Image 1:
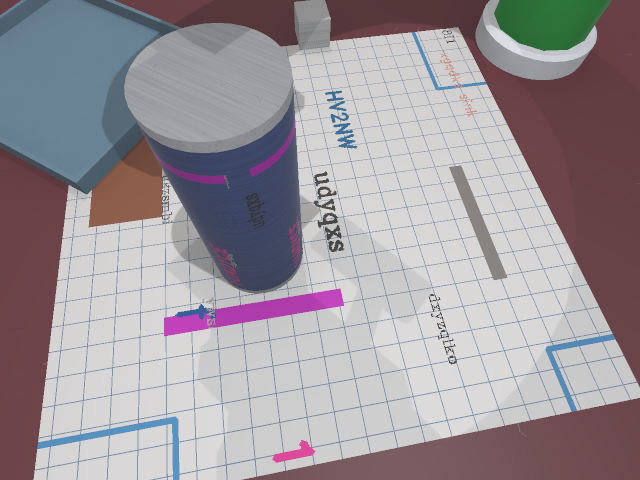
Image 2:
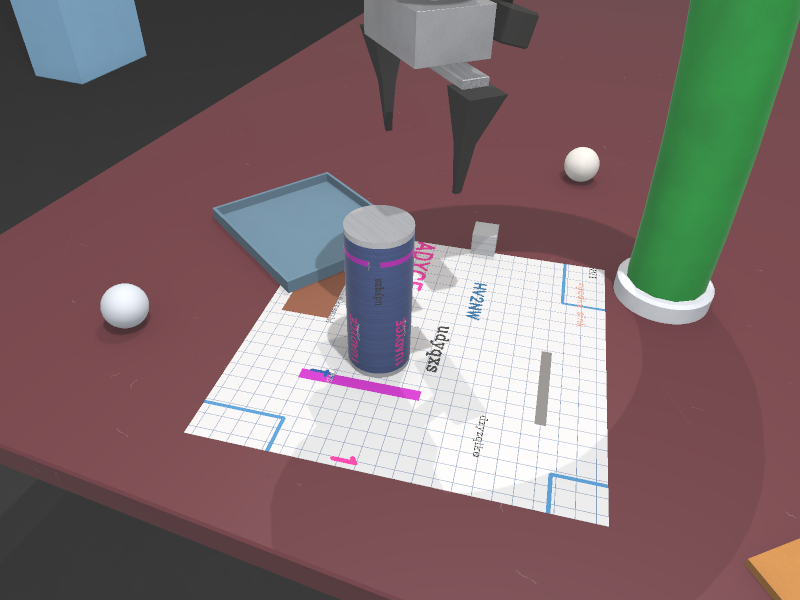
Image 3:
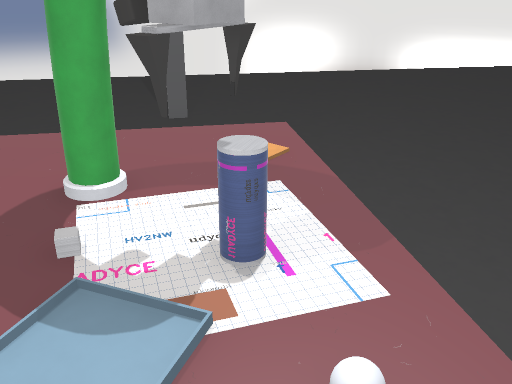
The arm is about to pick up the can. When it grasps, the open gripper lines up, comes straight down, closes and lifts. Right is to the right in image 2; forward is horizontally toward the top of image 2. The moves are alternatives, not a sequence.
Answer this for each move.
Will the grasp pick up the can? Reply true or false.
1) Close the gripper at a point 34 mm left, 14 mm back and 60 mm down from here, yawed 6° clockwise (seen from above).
true
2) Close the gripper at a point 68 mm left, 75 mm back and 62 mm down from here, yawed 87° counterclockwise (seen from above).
false
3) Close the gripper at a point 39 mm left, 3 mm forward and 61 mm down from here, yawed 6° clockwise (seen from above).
false
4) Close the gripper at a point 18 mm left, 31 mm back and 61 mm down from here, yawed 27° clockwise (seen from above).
true
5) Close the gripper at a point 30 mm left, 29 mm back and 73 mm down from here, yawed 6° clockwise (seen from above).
true
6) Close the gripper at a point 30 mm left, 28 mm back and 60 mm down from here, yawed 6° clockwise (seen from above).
true
